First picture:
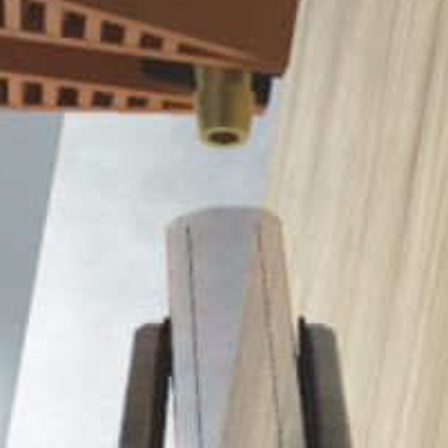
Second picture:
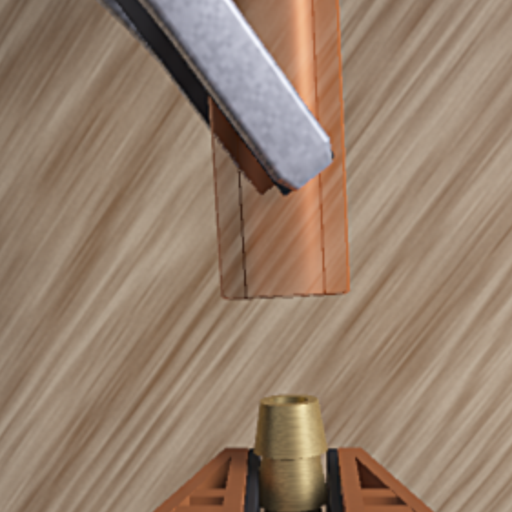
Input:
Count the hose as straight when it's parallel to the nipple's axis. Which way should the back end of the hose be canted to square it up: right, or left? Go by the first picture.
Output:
It should be canted left.

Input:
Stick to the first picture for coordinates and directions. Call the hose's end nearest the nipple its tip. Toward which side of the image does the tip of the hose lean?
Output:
Left
